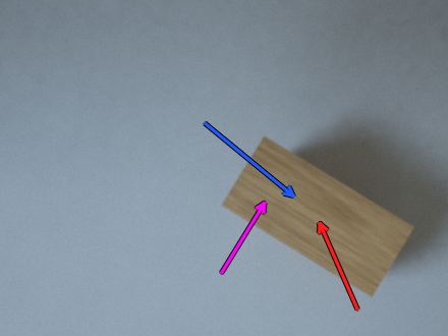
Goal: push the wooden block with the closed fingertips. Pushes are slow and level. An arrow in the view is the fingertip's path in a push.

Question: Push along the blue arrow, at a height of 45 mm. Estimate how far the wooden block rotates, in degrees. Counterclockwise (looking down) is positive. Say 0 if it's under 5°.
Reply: 0
